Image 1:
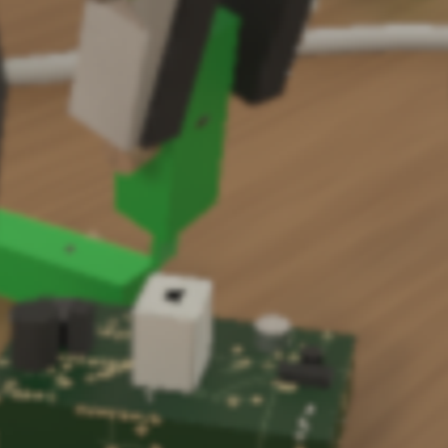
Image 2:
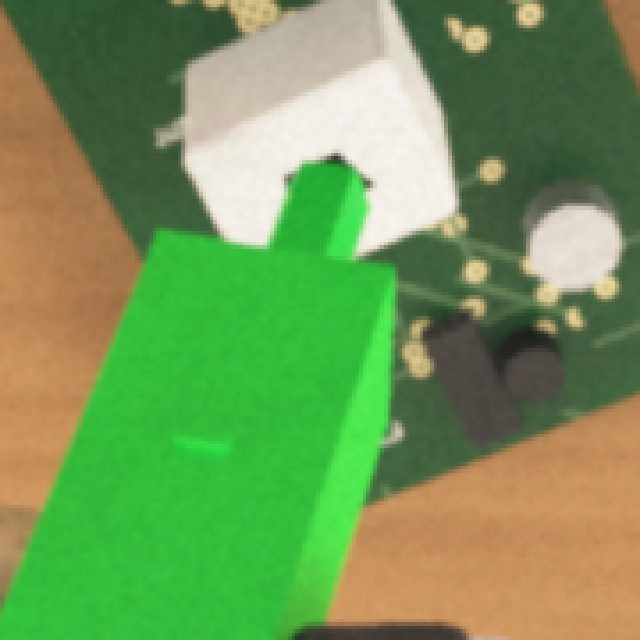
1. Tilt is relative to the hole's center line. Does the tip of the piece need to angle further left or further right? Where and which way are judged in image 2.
Further left
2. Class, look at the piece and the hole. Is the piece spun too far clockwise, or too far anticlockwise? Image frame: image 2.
clockwise
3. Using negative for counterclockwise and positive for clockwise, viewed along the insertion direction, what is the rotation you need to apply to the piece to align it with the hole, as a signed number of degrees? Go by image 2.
-27°
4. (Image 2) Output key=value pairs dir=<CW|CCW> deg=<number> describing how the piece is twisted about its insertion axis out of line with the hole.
dir=CW deg=27
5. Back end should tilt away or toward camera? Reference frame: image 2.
toward
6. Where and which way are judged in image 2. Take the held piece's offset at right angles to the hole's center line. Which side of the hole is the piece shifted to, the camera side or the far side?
The camera side, 2.7 mm.
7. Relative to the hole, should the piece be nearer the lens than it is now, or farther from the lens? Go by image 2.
Farther
